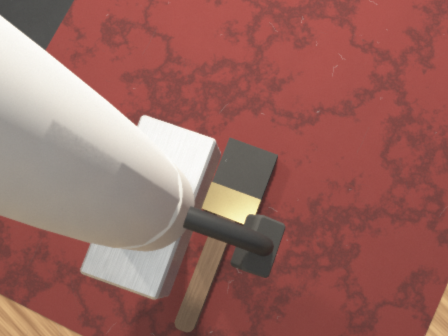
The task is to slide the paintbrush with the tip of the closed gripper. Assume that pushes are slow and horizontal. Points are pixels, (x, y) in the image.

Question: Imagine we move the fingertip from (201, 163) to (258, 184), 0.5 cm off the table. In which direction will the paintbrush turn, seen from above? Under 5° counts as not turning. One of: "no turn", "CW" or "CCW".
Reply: CW
